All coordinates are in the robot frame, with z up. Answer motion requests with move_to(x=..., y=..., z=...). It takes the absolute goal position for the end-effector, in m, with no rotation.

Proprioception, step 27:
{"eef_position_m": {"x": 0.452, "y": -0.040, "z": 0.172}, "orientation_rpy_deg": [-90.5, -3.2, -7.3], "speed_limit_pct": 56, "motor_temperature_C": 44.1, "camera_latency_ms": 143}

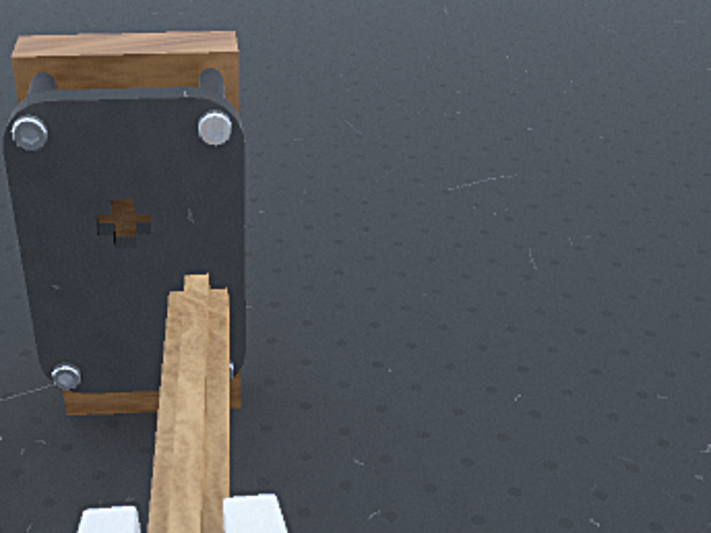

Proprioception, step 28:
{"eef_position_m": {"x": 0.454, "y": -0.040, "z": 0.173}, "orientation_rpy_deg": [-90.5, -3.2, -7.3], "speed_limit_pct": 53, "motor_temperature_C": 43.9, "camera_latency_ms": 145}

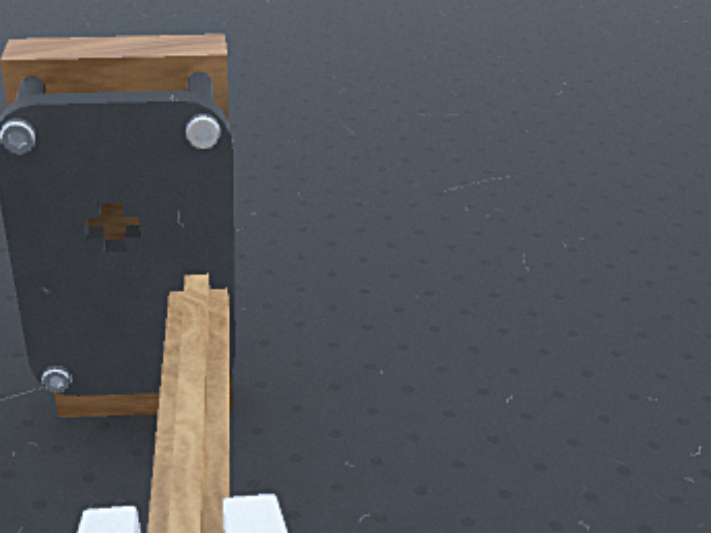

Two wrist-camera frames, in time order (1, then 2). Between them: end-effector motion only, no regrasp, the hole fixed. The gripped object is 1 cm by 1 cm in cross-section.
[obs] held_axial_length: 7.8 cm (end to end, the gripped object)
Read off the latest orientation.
[-90.5, -3.2, -7.3]
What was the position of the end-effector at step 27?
{"x": 0.452, "y": -0.040, "z": 0.172}
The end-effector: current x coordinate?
0.454
